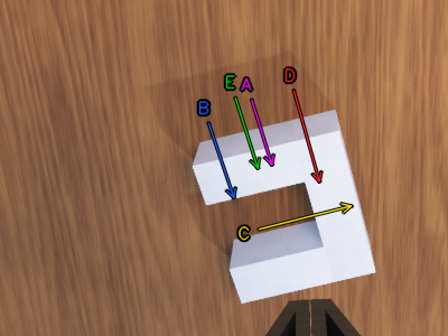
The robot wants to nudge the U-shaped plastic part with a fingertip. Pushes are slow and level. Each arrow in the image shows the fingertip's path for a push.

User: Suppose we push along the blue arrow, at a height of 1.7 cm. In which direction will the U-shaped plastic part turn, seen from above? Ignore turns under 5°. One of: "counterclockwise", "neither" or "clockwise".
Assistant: counterclockwise
